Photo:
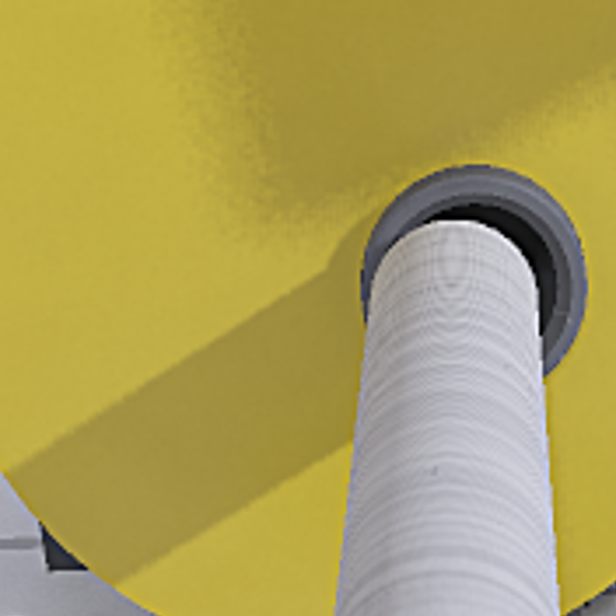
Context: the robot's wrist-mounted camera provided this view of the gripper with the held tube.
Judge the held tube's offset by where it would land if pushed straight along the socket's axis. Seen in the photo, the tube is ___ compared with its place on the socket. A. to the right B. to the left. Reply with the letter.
B
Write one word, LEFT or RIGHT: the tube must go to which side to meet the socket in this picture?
RIGHT
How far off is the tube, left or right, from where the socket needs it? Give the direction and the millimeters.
2.3 mm left
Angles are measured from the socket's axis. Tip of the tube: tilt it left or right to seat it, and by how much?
Left by 2.0°
